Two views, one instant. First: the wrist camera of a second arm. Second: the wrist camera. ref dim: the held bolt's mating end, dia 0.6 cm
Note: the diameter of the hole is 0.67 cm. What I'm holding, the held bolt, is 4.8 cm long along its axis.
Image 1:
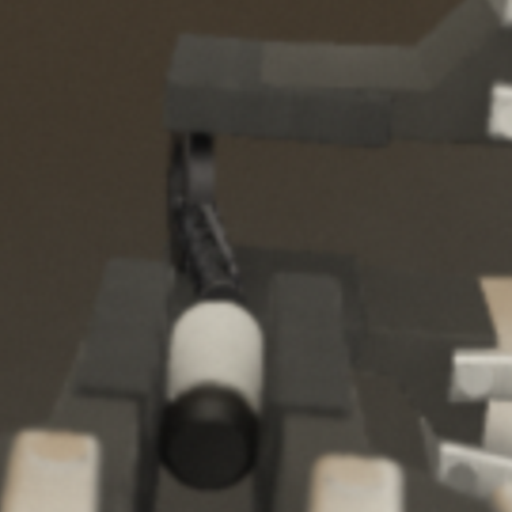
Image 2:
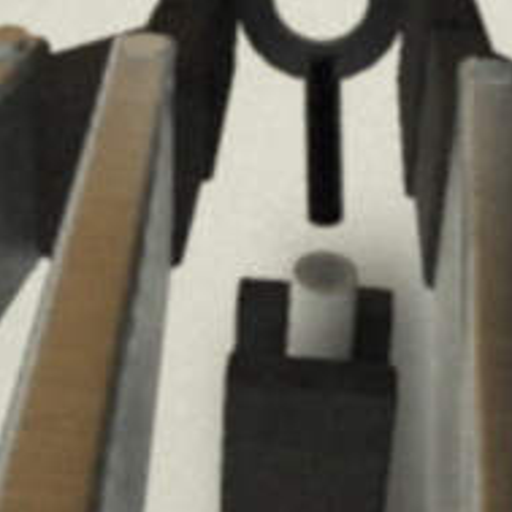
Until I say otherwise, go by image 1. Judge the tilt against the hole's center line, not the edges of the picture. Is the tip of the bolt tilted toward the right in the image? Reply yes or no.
yes

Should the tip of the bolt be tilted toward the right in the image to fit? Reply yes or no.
no

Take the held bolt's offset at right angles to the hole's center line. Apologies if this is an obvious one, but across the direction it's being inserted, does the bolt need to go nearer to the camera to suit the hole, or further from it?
further

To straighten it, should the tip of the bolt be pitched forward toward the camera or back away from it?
The tip should be pitched forward toward the camera.

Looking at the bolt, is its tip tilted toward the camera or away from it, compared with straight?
away

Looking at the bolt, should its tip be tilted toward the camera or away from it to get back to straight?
toward
